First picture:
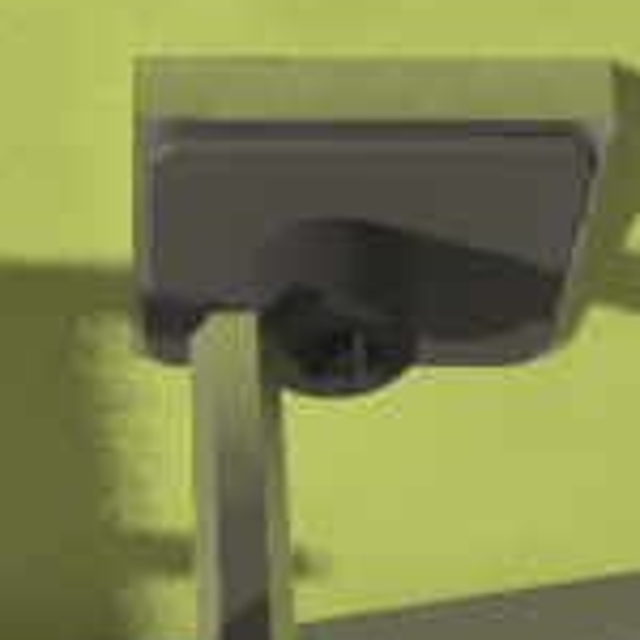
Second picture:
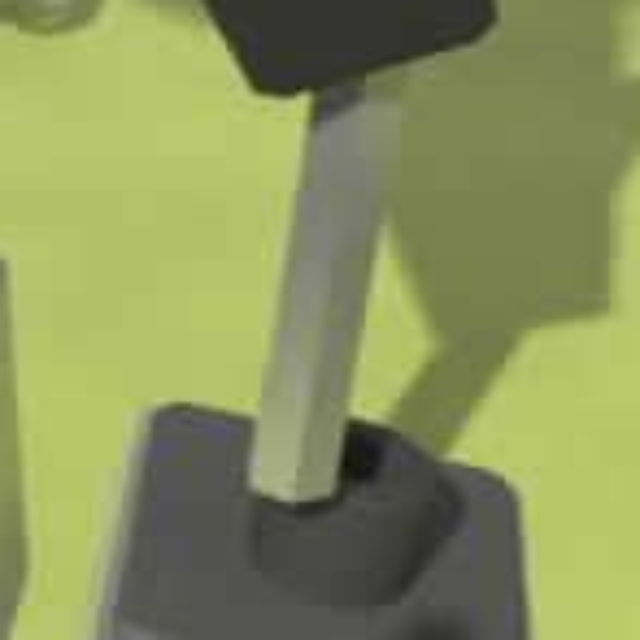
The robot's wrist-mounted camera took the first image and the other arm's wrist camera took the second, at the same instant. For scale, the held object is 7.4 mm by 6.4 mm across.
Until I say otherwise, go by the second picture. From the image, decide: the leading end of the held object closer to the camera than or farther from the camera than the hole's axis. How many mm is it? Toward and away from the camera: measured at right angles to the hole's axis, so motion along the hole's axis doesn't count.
9.7 mm closer
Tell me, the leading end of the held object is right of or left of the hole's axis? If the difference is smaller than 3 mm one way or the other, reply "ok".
left
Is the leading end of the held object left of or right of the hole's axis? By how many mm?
4.7 mm left
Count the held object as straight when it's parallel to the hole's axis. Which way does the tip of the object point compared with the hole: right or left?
Right
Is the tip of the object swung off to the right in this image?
Yes.
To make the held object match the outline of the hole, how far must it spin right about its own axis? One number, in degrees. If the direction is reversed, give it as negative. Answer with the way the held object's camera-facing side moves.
-3
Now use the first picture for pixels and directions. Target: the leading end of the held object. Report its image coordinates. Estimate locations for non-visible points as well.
(234, 334)
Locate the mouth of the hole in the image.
(336, 357)
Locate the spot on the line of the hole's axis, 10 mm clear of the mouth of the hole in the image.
(344, 456)
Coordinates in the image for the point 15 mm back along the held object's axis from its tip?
(239, 481)
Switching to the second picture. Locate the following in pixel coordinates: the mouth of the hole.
(358, 457)
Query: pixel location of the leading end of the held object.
(289, 483)
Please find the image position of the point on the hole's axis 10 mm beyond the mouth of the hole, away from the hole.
(388, 351)
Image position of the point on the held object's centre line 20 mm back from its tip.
(329, 251)
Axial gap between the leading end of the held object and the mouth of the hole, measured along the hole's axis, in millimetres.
1.6 mm
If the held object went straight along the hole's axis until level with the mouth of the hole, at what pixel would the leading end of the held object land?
(284, 500)
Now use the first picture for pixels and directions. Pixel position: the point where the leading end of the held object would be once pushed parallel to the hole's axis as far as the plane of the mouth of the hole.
(233, 319)
